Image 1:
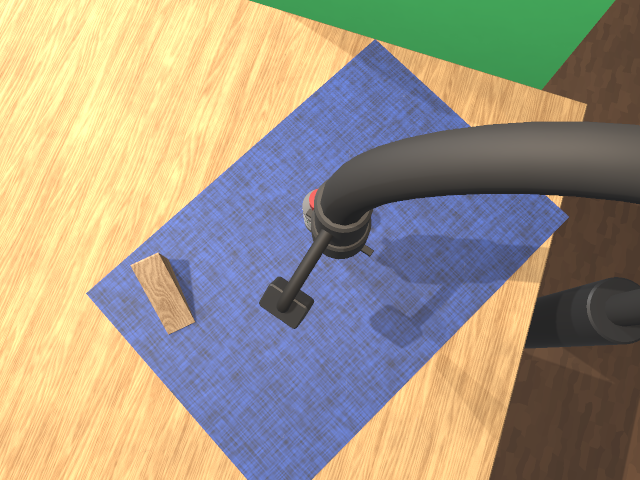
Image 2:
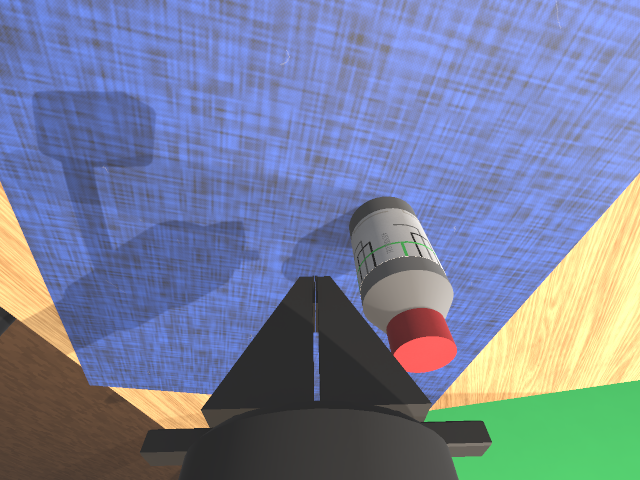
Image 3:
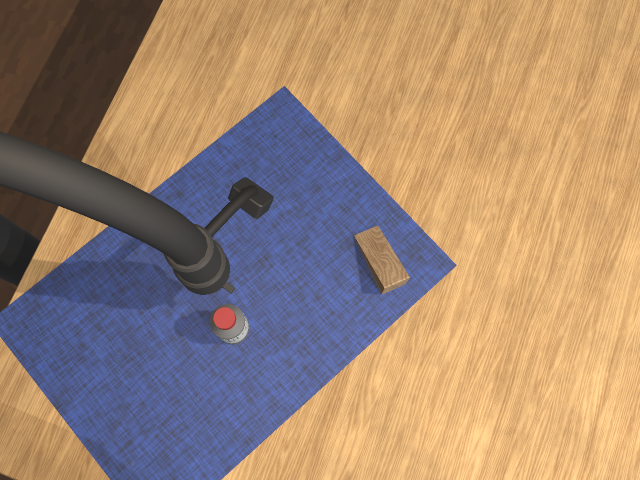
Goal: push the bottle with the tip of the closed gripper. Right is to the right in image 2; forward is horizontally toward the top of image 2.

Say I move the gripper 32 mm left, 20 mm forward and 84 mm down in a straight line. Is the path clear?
Yes.
